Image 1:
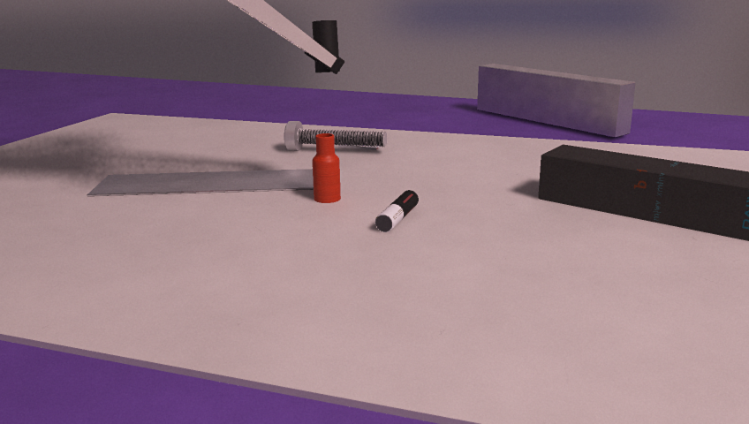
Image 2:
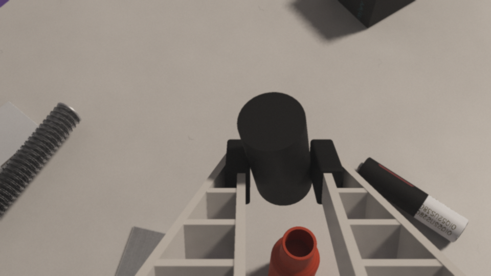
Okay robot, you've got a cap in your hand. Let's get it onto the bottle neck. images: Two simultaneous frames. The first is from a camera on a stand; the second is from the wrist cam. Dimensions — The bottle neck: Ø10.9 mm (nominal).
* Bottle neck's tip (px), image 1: (324, 135)
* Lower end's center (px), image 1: (327, 72)
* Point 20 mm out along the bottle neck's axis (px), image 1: (323, 101)
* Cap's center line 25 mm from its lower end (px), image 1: (324, 28)
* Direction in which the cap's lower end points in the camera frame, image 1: [0.05, 0.98, 0.19]
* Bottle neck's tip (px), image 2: (299, 242)
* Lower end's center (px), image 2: (284, 179)
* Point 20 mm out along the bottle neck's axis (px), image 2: (305, 219)
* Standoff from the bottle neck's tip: 36 mm
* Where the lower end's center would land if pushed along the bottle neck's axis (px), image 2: (276, 228)
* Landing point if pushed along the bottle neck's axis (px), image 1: (329, 132)

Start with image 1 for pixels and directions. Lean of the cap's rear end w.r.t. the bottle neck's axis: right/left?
Left

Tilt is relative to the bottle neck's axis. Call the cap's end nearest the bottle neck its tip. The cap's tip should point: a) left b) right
a

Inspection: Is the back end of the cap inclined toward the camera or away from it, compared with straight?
The back end is inclined 9° away from the camera.

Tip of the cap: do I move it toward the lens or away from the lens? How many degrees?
Away from the lens, 9°

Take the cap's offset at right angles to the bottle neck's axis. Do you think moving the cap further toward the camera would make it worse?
No

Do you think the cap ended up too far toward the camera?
No

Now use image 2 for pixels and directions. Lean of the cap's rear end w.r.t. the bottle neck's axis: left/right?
Left
